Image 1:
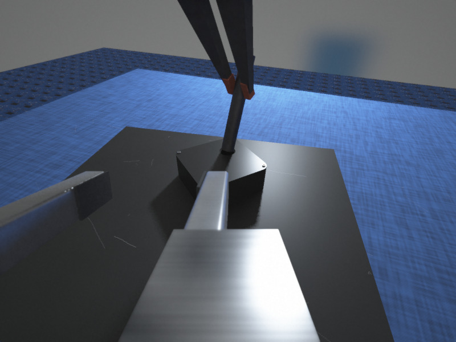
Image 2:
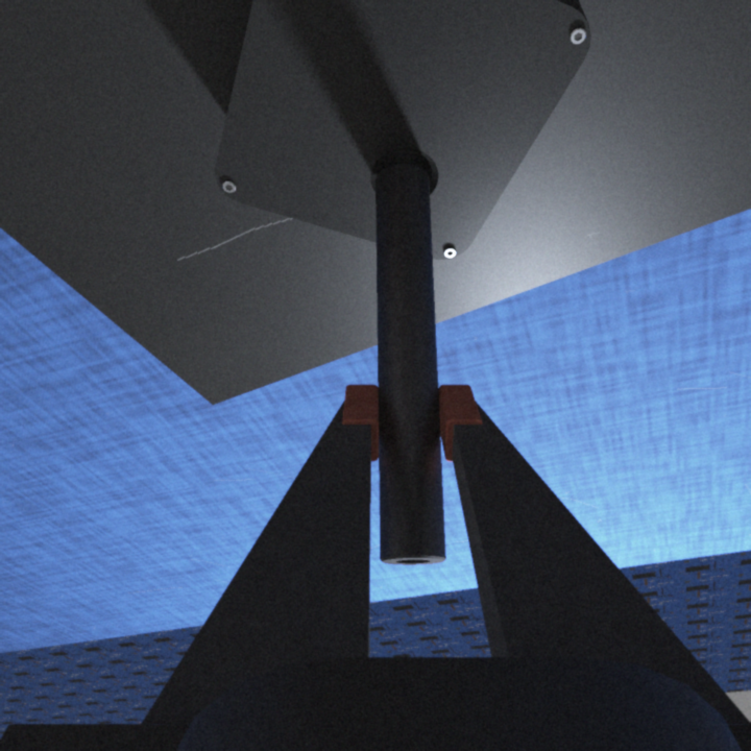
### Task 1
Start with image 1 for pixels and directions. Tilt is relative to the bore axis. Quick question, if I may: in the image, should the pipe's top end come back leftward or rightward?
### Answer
It should come back 11° leftward.

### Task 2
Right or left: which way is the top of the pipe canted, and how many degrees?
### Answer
Right, 11 degrees

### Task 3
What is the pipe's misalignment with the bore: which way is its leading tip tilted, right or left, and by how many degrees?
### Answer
Left, 11 degrees

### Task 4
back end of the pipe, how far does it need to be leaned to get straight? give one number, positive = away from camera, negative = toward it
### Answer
-15°

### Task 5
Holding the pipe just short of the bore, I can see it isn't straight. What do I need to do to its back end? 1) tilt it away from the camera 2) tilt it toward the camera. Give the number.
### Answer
2

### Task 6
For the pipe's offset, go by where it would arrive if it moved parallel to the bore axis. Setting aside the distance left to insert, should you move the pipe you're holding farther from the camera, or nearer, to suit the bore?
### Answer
Farther

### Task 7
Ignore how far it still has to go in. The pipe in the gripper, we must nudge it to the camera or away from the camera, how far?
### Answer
Away from the camera, 1.0 mm.

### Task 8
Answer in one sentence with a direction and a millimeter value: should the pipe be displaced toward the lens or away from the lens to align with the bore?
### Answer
It should be displaced 1.0 mm away from the lens.
